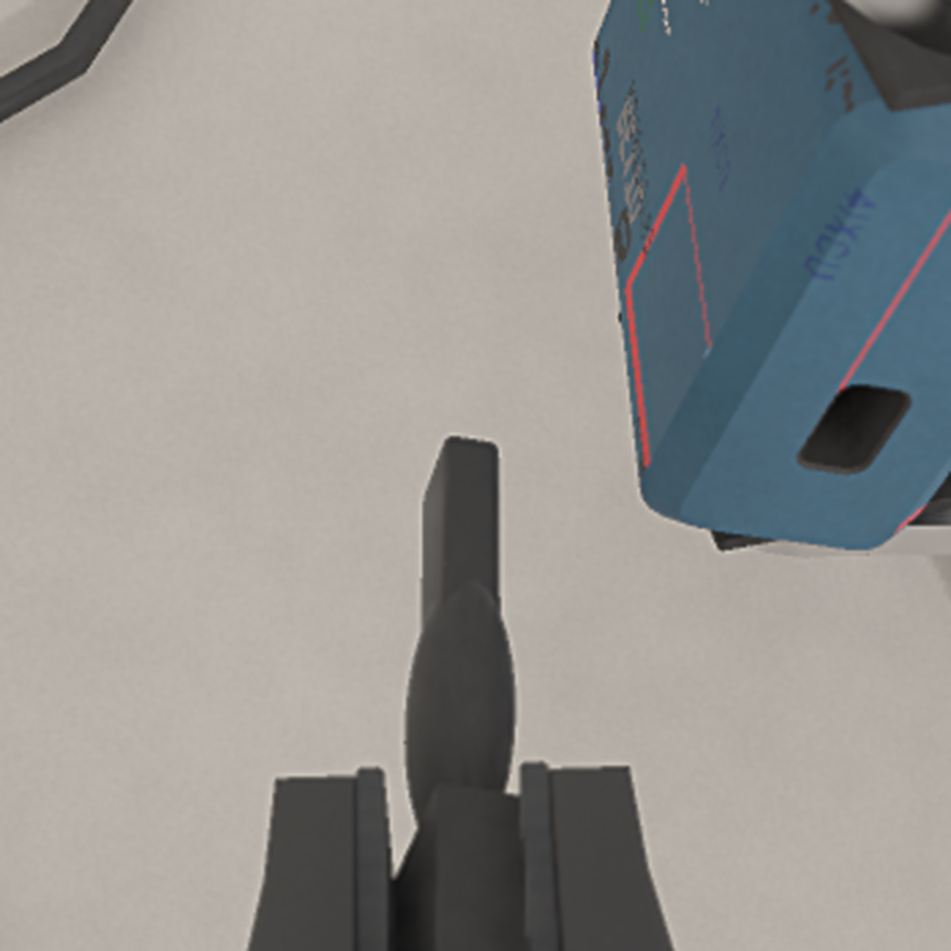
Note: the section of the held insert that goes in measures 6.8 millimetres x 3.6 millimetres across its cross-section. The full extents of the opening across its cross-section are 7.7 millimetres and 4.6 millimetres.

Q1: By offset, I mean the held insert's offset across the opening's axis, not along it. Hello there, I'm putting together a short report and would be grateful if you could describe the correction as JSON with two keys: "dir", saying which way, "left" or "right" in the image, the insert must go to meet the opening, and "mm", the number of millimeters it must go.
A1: {"dir": "right", "mm": 25.0}
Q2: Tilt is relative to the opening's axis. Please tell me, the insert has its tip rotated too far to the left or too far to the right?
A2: Too far to the right.
